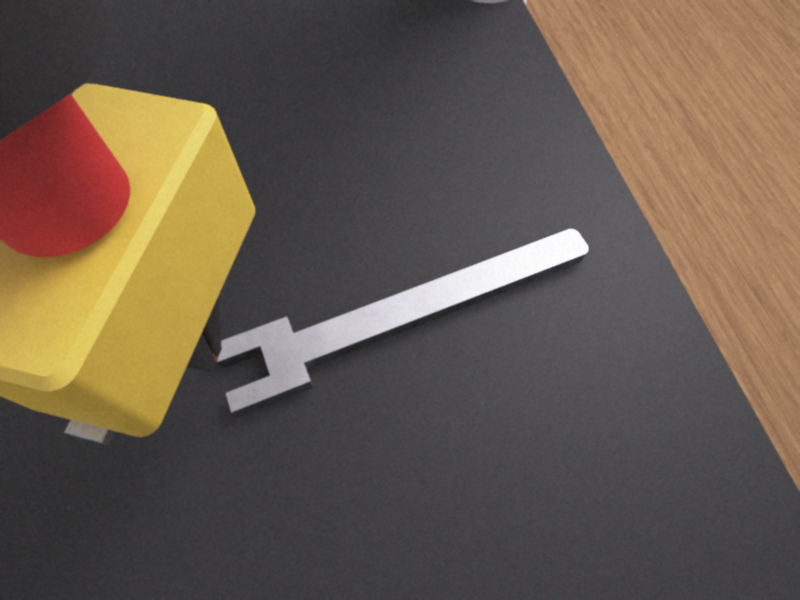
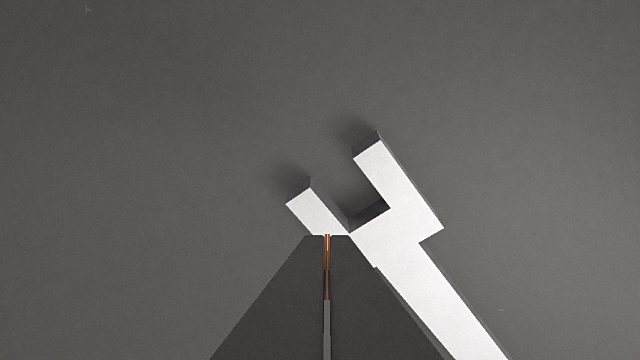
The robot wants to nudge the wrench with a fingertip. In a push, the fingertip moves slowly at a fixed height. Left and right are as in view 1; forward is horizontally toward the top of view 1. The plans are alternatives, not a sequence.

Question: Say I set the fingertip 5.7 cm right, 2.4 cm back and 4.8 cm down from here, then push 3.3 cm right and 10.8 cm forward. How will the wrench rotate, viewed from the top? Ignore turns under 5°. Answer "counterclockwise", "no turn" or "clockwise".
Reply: clockwise

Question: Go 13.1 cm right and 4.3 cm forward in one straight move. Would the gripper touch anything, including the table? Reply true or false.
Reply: false

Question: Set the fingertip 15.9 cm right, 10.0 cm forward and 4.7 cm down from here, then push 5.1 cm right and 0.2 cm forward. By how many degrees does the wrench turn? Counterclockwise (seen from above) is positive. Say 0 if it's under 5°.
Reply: 0

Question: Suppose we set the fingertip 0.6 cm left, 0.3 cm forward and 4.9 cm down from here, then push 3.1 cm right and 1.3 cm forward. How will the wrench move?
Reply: It slides along with almost no turn.
